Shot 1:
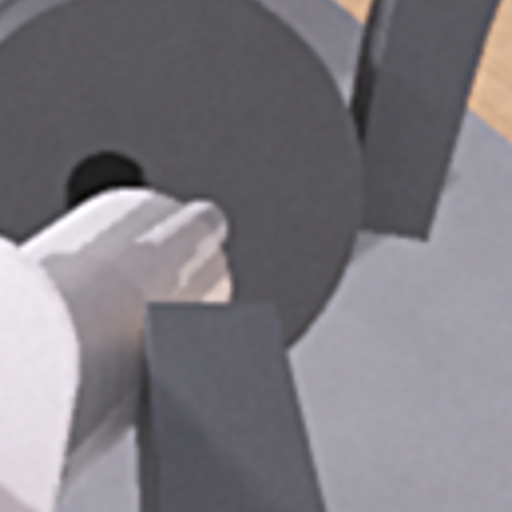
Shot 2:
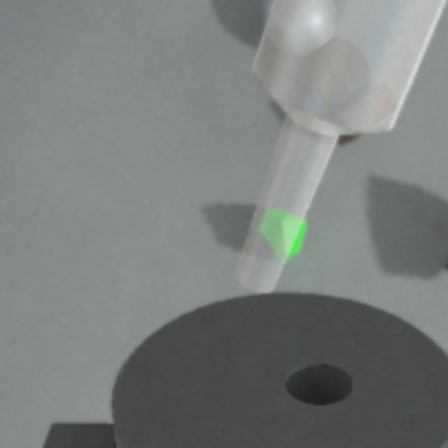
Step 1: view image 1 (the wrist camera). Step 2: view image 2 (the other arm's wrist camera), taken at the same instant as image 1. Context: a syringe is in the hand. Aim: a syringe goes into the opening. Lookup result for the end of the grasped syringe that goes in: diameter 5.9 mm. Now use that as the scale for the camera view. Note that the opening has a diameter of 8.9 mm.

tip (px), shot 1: x=202, y=226
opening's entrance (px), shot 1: x=107, y=193
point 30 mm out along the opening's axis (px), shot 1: x=125, y=260
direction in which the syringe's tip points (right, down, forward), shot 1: [0.34, -0.25, 0.91]
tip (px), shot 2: x=254, y=281
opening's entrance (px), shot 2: x=319, y=383
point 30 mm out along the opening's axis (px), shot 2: x=326, y=166
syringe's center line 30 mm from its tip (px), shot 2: x=347, y=33
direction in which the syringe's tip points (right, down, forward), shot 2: [-0.34, 0.75, 0.57]
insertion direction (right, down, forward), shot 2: [-0.02, 0.76, 0.65]
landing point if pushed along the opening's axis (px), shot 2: x=255, y=389
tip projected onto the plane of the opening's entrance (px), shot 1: x=187, y=193

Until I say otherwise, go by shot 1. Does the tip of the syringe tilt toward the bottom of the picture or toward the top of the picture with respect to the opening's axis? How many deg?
0°

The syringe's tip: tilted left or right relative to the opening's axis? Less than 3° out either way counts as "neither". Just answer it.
right

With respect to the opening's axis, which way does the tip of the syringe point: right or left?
right
